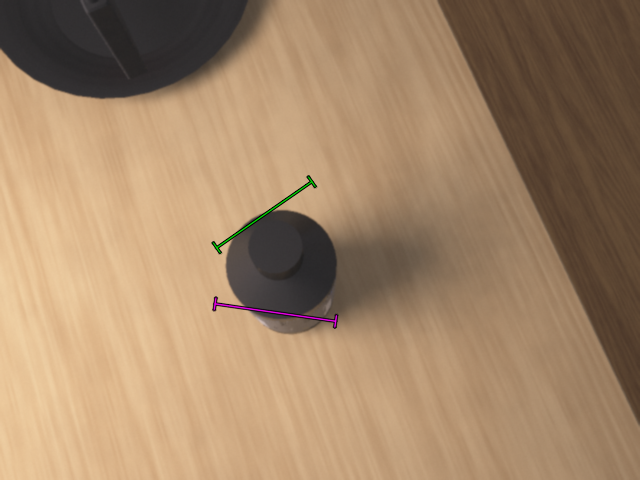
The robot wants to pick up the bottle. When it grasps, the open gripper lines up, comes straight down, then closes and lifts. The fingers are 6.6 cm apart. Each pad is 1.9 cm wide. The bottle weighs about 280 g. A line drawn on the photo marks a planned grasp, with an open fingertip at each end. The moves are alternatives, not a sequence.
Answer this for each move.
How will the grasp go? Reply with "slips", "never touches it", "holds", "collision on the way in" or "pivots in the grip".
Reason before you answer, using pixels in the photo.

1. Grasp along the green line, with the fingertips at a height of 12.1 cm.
Open fingertips: [216, 247] and [311, 181]
Way in: clear.
The fingers overlap it by 0.1 cm from their tips.
They meet a corner or a slope.
That's too steep for friction to hold.
Answer: slips

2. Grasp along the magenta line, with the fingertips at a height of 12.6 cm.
Open fingertips: [215, 303] and [335, 321]
Way in: clear.
Between the pads: nothing. They close 0.7 cm to the side of it.
Answer: never touches it
